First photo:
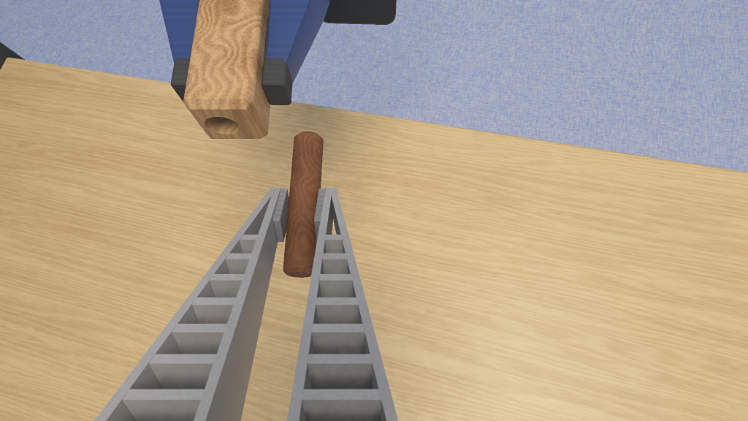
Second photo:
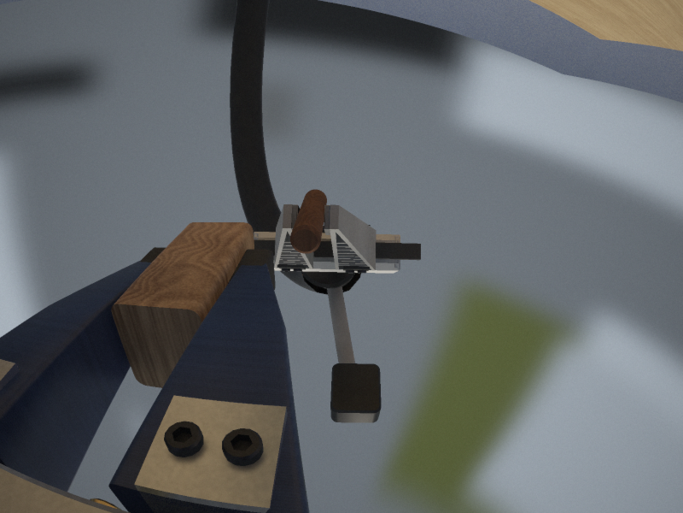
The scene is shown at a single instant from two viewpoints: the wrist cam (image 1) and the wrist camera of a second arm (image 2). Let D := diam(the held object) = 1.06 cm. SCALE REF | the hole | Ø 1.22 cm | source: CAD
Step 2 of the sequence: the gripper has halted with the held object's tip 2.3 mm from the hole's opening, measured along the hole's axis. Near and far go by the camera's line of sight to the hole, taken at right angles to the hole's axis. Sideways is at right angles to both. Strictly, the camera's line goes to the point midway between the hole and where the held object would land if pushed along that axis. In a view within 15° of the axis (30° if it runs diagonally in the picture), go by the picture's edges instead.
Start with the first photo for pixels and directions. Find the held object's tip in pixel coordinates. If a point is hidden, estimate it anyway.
(309, 137)
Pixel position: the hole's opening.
(222, 125)
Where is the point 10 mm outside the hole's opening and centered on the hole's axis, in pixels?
(219, 151)
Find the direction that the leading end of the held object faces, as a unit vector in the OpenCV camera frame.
[0.01, -0.94, 0.35]
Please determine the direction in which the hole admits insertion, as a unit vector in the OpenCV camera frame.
[0.00, -0.95, 0.32]
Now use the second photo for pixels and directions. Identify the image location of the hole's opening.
(219, 252)
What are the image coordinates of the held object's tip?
(305, 240)
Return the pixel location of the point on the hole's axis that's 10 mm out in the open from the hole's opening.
(227, 241)
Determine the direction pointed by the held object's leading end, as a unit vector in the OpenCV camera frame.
[-0.01, 0.41, -0.91]
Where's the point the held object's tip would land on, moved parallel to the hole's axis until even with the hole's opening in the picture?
(304, 243)
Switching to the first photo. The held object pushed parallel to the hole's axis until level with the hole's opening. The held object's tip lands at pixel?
(309, 131)
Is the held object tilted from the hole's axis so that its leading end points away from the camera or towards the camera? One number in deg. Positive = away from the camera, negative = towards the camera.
2
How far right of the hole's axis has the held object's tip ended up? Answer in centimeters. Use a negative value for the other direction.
3.0
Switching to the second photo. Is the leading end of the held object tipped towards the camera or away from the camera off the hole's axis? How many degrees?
Towards, 2°
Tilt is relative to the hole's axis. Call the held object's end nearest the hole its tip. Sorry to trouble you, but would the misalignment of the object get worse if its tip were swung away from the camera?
No
